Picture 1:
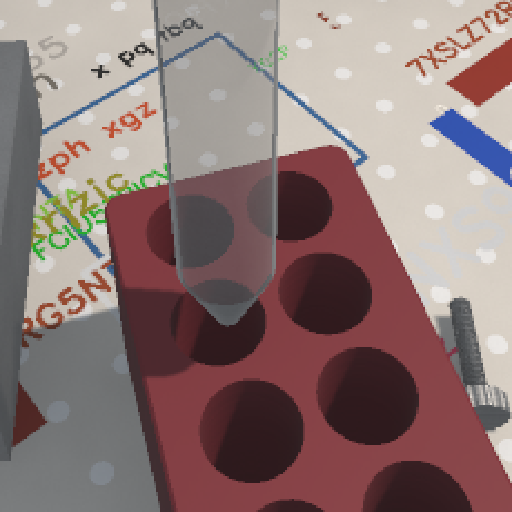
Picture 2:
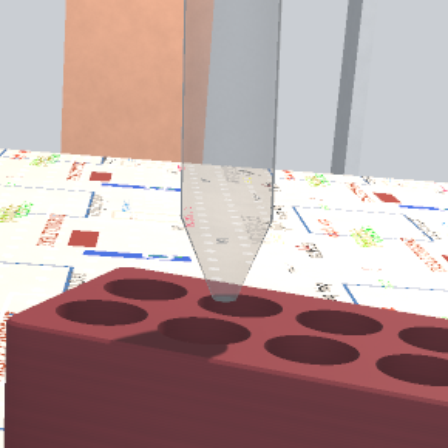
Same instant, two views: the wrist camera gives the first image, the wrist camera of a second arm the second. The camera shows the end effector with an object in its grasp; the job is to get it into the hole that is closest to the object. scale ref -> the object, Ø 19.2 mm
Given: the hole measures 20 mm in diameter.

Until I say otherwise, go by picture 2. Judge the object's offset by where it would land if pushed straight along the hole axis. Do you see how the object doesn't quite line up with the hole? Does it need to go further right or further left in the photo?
It needs to go further left.
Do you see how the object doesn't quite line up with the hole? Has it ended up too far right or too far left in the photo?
It's ended up too far right.
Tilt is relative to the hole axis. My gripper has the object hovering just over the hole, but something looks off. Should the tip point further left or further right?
Further left.
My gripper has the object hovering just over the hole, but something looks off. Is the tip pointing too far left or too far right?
Too far right.
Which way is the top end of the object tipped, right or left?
It's tipped left.
